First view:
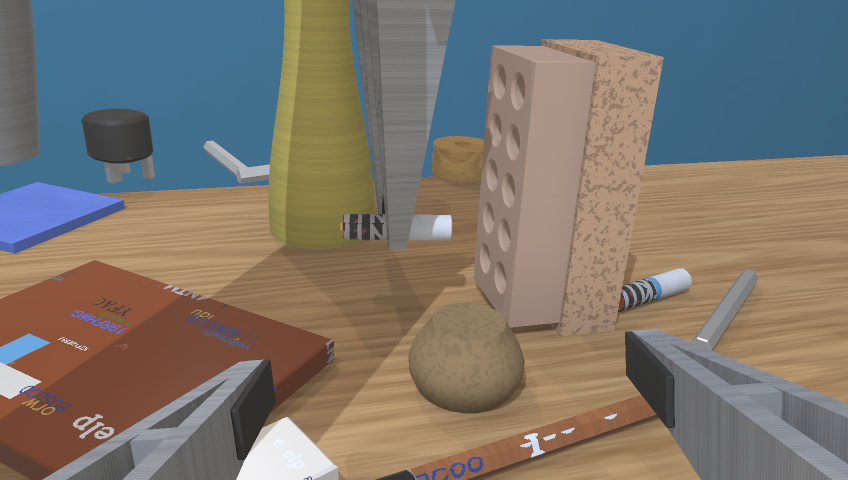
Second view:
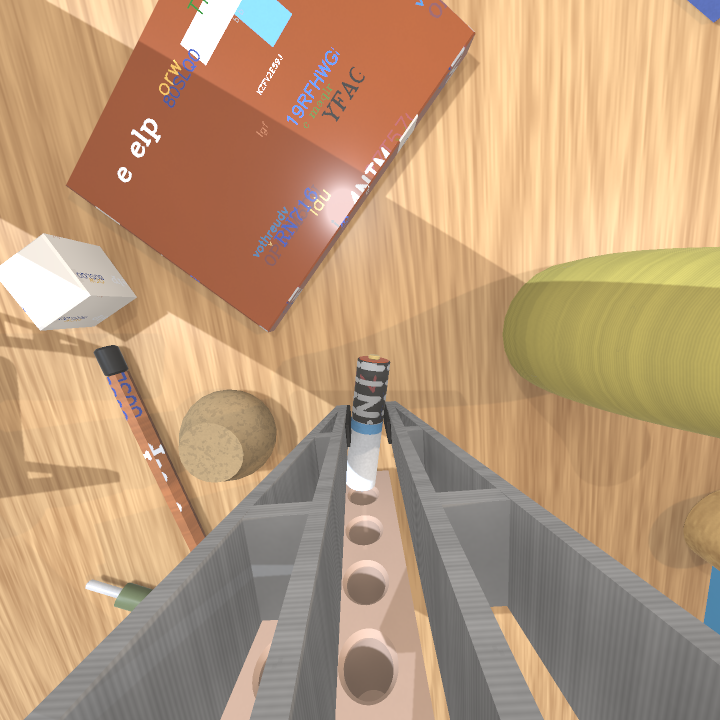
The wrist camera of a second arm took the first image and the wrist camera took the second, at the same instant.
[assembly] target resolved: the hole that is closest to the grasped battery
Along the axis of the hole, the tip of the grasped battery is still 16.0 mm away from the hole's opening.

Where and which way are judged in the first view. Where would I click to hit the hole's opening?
(488, 217)
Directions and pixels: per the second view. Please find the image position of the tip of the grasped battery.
(360, 482)
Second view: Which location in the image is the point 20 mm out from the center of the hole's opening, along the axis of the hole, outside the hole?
(359, 477)
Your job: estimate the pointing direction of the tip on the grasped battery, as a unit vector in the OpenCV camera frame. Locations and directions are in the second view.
[-0.10, 0.98, 0.19]
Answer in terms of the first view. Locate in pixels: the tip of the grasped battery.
(451, 227)
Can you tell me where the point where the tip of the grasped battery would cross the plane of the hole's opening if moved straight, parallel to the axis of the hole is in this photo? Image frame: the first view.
(487, 225)
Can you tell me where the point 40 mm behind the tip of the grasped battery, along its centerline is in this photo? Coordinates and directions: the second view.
(372, 371)
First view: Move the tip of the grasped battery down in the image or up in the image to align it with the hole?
up
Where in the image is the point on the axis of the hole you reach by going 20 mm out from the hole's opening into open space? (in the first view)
(441, 220)
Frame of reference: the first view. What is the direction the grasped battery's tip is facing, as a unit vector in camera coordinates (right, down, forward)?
[1.00, 0.01, 0.07]
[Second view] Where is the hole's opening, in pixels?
(364, 529)
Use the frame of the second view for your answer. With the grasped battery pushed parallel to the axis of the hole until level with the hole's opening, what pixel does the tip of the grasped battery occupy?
(363, 522)
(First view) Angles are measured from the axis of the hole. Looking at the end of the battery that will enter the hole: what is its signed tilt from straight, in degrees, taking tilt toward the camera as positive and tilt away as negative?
10°
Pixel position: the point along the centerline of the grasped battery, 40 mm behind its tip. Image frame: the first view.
(353, 226)
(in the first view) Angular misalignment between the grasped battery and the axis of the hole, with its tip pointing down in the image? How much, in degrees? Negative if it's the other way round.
4
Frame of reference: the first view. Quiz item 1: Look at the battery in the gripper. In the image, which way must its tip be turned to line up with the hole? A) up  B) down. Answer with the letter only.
A
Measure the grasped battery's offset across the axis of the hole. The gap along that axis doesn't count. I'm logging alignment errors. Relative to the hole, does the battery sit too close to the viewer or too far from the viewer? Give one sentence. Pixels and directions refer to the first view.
It sits too far from the viewer.
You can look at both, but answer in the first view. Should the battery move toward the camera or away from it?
toward
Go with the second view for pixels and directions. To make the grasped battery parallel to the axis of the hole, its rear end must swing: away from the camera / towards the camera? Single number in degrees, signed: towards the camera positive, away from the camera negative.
-1
